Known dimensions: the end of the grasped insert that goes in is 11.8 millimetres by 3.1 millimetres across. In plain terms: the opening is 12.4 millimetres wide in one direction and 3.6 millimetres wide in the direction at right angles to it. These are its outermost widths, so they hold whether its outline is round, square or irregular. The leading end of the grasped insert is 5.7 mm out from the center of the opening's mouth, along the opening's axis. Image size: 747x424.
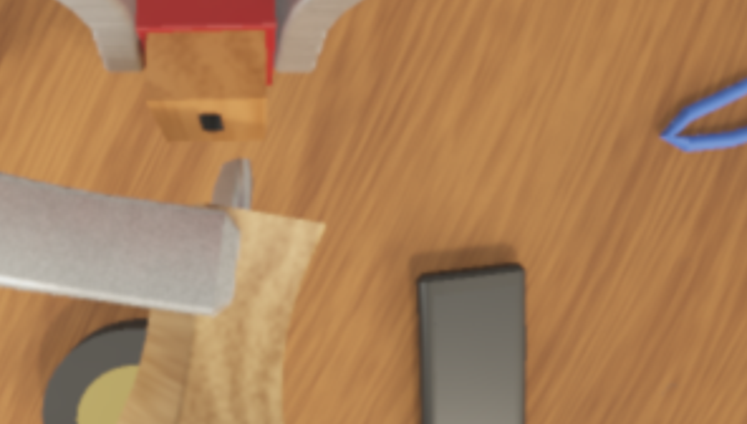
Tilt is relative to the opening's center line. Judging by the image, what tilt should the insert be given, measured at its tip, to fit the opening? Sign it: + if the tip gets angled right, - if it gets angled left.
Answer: -8.1°
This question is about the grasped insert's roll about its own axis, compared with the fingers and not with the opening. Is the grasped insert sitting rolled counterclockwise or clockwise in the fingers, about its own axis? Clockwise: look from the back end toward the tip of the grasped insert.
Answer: clockwise
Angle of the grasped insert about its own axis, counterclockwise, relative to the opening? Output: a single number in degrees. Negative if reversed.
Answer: -23.3
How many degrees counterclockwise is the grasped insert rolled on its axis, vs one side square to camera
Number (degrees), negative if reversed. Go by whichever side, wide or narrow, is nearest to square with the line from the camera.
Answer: -20.3
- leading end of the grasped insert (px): [236, 162]
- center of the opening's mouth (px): [211, 122]
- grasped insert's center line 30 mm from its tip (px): [209, 356]
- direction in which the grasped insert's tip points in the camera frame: [0.14, -0.96, 0.25]
